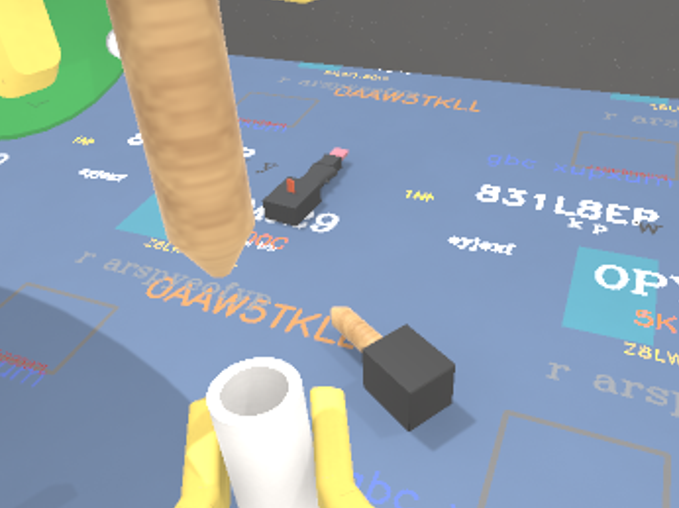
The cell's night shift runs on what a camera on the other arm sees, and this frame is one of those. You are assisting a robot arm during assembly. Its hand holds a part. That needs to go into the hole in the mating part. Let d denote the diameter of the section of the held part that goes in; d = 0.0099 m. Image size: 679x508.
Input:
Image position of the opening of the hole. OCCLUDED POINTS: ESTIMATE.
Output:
x=254, y=390
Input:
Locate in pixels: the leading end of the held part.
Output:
x=220, y=271
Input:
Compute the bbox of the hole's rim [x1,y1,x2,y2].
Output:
[219, 366, 288, 416]
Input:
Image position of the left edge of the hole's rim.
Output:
x=220, y=399
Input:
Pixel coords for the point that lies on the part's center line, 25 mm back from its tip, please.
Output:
x=174, y=52
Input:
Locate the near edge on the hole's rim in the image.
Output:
x=260, y=414
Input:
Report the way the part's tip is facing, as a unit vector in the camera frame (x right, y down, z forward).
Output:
[0.08, 0.82, 0.56]
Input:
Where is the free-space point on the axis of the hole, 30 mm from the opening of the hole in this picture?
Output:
x=210, y=208
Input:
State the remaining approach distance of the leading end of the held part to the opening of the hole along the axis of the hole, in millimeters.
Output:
24.5 mm
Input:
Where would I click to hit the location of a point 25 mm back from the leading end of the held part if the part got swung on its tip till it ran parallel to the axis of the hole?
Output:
x=167, y=54
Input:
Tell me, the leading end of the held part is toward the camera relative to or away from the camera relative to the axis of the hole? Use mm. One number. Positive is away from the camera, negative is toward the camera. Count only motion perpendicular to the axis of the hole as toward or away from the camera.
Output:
-5.3
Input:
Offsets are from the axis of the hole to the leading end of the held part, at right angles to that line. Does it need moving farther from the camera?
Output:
Yes.
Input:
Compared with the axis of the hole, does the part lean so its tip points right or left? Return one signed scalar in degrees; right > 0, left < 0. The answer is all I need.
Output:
-2
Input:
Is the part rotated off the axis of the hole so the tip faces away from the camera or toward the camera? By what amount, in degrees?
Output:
toward, 1°
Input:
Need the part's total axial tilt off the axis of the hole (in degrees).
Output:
2°
